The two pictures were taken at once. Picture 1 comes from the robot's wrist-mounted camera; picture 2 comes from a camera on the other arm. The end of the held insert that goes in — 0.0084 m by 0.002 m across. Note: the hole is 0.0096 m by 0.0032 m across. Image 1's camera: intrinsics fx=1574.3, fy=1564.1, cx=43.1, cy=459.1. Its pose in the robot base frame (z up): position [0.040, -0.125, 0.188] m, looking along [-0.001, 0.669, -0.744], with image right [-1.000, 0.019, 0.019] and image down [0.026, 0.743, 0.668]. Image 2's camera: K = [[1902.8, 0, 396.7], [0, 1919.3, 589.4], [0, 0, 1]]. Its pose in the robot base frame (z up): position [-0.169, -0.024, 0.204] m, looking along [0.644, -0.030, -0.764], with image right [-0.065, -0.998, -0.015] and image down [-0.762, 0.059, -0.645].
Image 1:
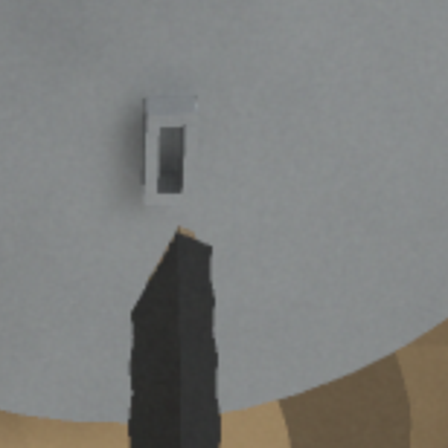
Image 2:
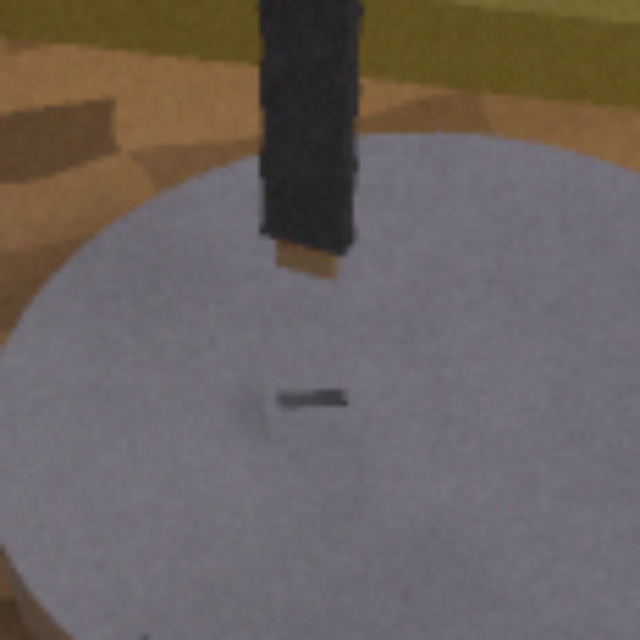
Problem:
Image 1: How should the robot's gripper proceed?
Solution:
Tilt the held insert's rear end 4° right and 4° to the far side, pivoting on its tip. Twist it 25° counterclockwise, as seen from its rear end. Move the held insert 2 mm right and 1 mm to the far side. Then slide it straight in.
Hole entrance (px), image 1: (171, 160)
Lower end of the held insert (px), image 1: (170, 256)
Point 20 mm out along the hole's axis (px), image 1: (184, 252)
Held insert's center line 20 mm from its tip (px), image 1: (171, 356)
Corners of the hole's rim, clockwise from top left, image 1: (159, 127), (185, 126), (182, 193), (157, 194)
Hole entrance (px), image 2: (311, 399)
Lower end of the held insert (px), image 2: (307, 269)
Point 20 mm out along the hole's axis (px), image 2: (304, 288)
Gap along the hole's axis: 22 mm
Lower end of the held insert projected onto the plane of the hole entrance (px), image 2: (315, 389)
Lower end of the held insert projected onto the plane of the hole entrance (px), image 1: (156, 157)
